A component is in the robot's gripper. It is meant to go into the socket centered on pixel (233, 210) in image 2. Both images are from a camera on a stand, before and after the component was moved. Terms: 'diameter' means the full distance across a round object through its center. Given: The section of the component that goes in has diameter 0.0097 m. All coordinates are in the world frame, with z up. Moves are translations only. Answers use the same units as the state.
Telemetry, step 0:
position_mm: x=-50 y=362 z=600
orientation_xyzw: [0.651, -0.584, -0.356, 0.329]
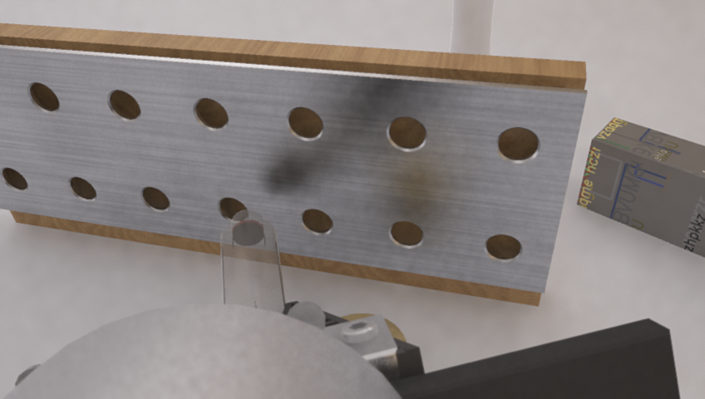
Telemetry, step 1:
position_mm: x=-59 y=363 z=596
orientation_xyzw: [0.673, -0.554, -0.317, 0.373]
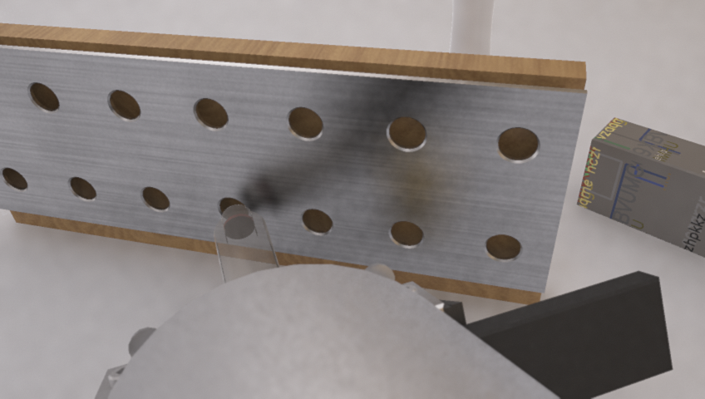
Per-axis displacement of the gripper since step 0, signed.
x=-9 y=1 z=-4
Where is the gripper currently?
x=-59 y=363 z=596
